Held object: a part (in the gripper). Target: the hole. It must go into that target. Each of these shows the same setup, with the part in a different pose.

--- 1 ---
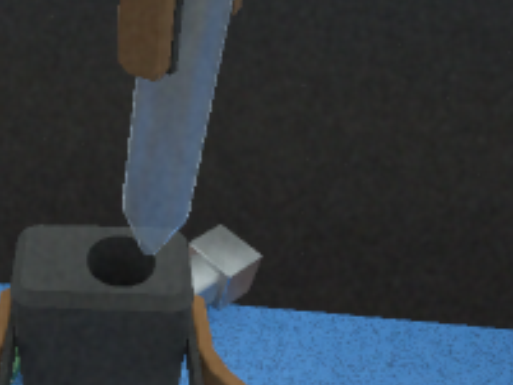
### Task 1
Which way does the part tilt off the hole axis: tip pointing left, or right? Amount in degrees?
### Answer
3° left
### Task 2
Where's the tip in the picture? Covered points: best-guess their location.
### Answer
[148, 249]
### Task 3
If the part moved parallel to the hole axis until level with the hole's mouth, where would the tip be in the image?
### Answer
[145, 284]

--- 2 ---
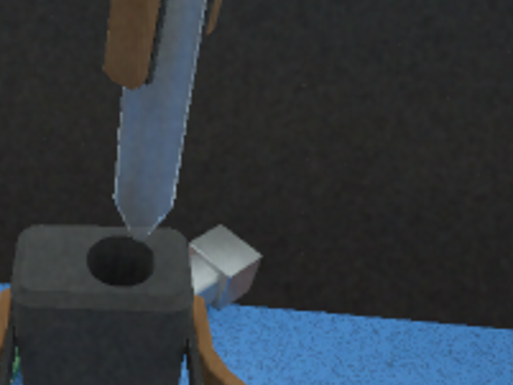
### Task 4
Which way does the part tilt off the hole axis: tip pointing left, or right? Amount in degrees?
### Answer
2° left
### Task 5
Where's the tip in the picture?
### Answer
[139, 236]
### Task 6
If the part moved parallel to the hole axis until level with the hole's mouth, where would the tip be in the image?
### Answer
[138, 243]

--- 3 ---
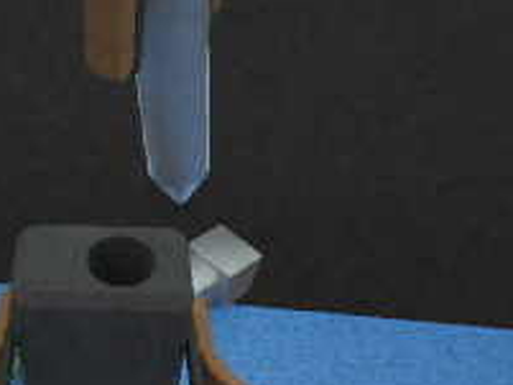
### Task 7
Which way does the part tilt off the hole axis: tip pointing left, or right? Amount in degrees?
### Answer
7° right
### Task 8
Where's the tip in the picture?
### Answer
[180, 196]
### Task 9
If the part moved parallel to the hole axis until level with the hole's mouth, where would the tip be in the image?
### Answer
[176, 230]
